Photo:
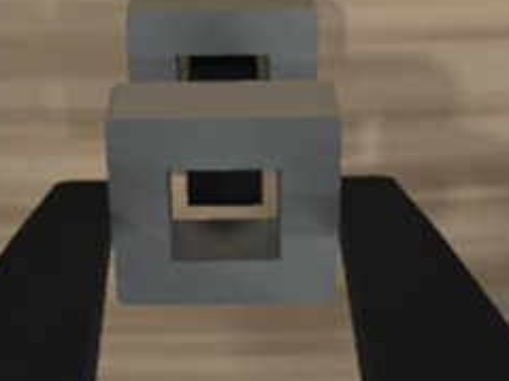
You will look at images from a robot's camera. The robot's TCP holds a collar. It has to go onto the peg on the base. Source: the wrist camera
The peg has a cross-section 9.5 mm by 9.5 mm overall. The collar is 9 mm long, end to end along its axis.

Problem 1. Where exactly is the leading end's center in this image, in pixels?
[224, 175]
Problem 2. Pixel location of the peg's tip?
[224, 174]
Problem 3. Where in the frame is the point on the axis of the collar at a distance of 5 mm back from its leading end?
[224, 197]
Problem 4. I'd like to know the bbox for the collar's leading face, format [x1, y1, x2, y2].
[110, 78, 334, 261]
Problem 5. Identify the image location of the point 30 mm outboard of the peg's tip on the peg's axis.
[227, 330]
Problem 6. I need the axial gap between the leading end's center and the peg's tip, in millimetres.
2.1
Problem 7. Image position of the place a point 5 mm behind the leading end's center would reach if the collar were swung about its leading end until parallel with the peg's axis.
[224, 197]
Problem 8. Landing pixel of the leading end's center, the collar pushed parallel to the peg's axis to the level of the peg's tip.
[224, 166]
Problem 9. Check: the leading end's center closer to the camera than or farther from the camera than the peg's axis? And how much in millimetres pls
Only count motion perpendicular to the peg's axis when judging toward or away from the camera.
1.3 mm closer
